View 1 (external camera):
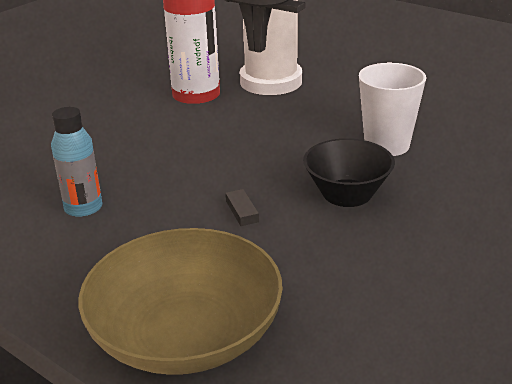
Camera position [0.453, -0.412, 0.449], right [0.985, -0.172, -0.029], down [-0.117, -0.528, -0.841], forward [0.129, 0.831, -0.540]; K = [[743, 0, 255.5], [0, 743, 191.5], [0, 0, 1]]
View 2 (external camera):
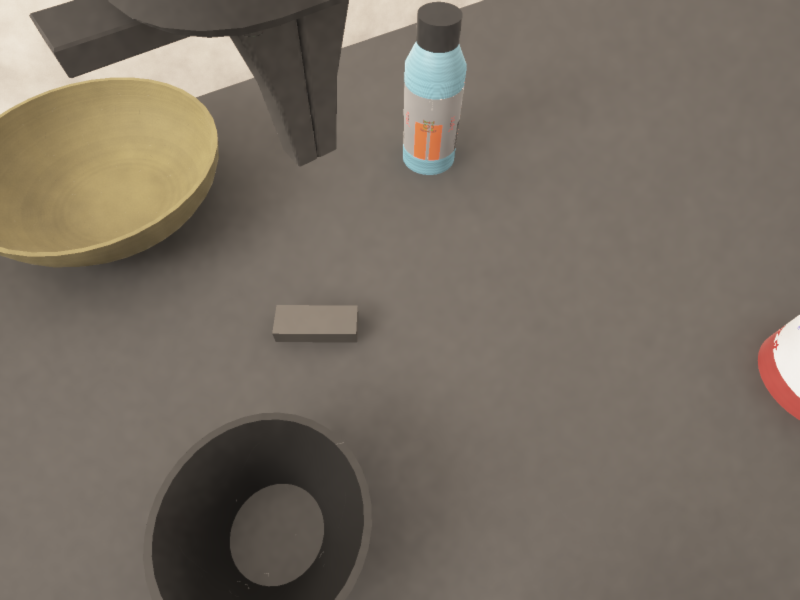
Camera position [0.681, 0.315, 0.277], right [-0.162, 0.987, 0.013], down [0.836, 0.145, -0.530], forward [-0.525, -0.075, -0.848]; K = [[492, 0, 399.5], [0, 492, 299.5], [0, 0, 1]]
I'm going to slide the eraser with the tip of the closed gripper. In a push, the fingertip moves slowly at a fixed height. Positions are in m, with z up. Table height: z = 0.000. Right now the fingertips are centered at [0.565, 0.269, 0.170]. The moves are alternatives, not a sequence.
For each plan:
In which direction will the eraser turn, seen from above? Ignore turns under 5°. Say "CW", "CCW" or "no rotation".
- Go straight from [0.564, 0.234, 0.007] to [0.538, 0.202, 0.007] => CW
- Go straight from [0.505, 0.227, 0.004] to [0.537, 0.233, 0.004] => CCW
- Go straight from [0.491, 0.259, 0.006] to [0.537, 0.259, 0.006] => CW
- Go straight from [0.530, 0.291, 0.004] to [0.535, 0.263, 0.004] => no rotation
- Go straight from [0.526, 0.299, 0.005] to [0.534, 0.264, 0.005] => no rotation
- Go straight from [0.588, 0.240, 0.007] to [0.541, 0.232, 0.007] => CW
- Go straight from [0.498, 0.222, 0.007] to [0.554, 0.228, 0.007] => CCW
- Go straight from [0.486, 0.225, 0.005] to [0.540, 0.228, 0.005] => CCW
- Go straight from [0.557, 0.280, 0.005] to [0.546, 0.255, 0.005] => CCW
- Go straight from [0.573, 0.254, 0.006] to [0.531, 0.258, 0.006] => CCW
